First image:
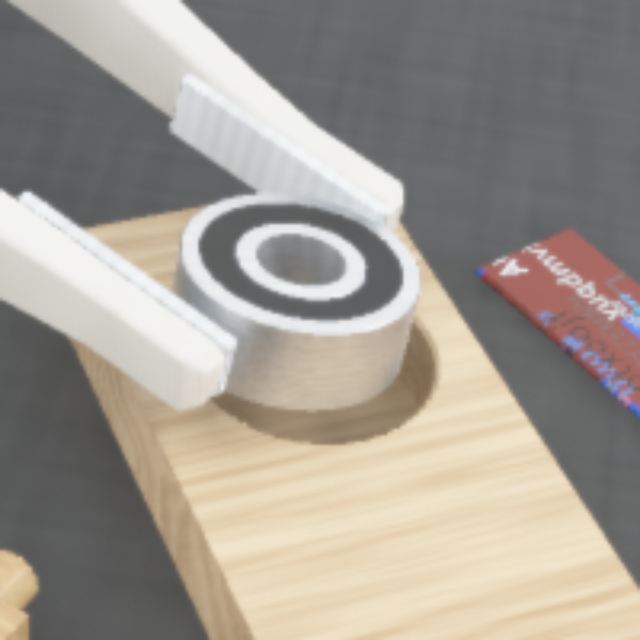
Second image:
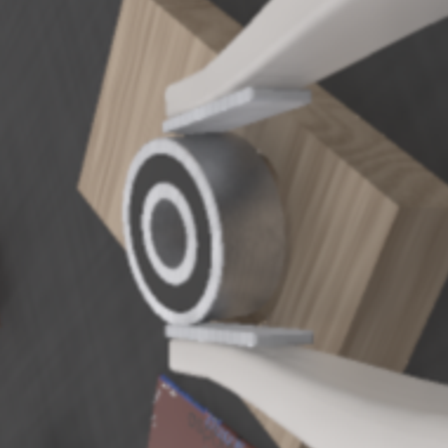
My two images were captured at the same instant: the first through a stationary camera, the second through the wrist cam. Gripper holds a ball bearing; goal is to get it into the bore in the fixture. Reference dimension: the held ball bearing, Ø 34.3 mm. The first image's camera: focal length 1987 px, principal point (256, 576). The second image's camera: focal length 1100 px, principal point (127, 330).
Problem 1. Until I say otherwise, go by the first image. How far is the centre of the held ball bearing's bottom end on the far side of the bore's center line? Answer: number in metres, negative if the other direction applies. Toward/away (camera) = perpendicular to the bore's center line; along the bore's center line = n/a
-0.0006
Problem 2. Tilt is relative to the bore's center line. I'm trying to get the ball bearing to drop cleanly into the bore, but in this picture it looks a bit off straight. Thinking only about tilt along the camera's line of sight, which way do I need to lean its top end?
Toward the camera
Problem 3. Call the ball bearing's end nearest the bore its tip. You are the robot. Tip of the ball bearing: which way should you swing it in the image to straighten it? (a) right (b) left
a
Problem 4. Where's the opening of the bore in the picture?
(316, 355)
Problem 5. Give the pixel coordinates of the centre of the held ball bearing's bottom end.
(285, 336)
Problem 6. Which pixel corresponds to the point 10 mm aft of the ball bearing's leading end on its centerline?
(297, 278)
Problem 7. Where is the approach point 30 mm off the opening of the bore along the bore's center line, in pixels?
(336, 189)
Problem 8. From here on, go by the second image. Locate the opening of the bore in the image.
(233, 240)
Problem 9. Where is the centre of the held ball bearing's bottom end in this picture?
(228, 223)
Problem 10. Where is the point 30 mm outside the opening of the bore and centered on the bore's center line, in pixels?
(92, 240)
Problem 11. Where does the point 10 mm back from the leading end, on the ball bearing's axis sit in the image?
(183, 231)
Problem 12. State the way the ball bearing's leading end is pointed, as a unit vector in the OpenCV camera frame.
[0.87, -0.18, 0.45]
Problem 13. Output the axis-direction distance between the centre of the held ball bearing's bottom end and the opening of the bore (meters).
0.0035
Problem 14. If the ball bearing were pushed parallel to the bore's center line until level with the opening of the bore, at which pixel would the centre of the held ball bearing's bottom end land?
(244, 224)
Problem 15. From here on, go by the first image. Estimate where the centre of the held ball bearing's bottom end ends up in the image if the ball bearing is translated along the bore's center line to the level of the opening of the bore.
(283, 354)
